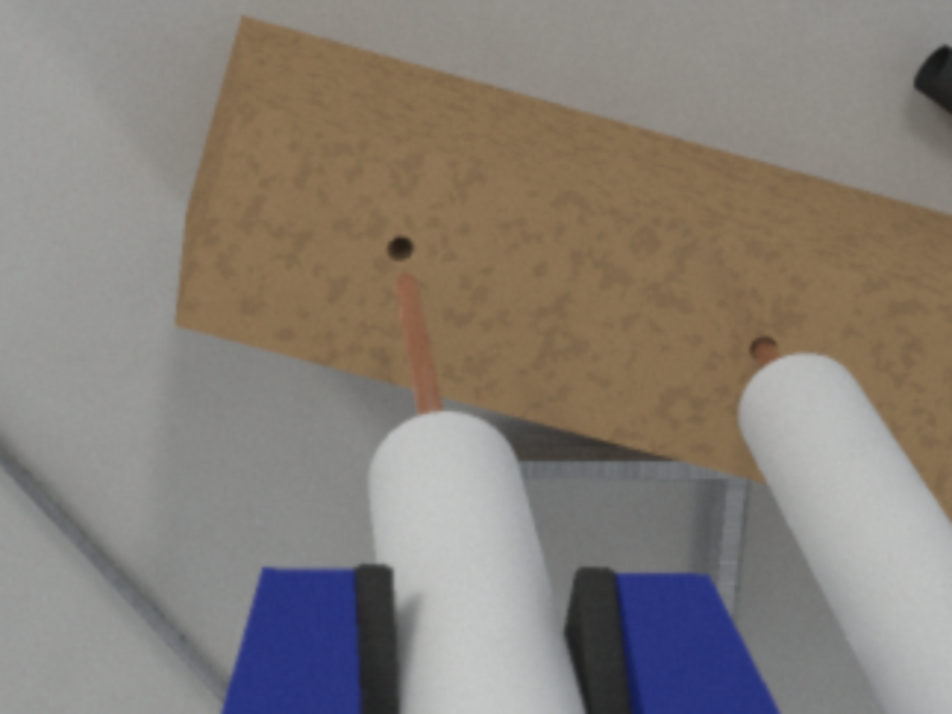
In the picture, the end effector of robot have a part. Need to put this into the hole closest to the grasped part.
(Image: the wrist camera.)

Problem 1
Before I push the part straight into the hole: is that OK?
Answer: Yes. It's lined up and straight, so push it straight in.
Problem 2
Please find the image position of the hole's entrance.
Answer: (400, 249)
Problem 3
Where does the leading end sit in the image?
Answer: (404, 273)
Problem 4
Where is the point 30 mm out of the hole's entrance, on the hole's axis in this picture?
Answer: (425, 381)
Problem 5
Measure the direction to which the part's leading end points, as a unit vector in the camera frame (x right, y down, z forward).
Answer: [0.01, -0.40, 0.92]
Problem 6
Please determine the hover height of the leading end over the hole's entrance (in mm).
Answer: 6.2 mm
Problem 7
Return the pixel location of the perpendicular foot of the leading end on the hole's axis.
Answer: (405, 273)
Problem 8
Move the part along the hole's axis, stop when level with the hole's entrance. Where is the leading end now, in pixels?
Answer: (399, 249)
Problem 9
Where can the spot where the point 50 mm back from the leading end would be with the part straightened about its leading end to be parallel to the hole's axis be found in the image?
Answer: (453, 540)
